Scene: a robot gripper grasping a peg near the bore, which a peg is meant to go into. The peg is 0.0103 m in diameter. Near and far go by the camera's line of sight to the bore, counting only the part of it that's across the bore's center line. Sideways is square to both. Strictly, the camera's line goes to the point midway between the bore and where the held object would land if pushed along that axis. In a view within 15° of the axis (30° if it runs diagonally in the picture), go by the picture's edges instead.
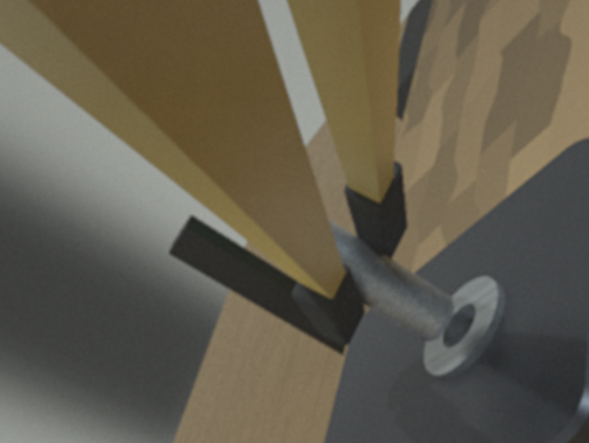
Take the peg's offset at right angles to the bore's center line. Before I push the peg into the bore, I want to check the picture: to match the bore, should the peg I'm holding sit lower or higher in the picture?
higher

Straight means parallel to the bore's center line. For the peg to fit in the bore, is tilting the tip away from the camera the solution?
Yes

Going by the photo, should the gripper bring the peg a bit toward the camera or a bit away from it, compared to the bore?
A bit away from the camera, 3.4 mm.
